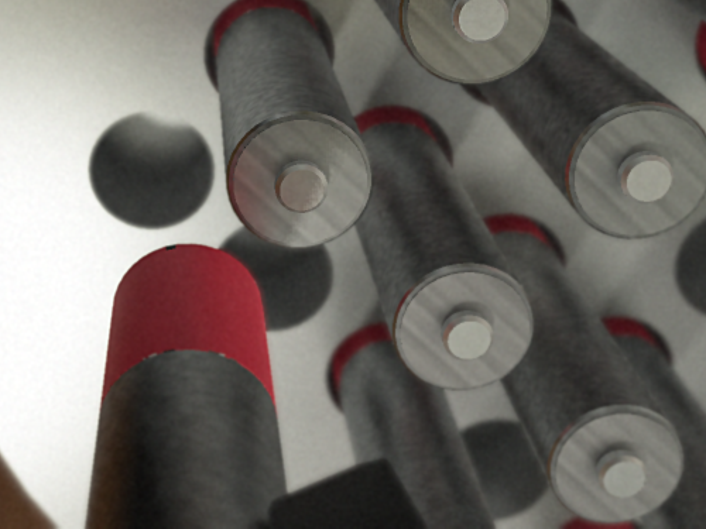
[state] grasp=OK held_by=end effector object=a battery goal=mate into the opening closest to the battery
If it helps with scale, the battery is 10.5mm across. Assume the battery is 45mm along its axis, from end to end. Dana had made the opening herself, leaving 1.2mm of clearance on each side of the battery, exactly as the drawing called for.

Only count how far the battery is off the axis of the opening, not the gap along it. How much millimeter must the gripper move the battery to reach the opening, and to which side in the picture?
3.5 mm to the left

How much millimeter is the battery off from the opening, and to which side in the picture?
3.5 mm to the right

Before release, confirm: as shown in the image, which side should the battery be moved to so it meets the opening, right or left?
Left

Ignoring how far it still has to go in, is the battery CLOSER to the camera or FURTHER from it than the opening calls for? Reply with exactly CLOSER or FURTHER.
CLOSER

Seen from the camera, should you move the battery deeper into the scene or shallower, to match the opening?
Deeper
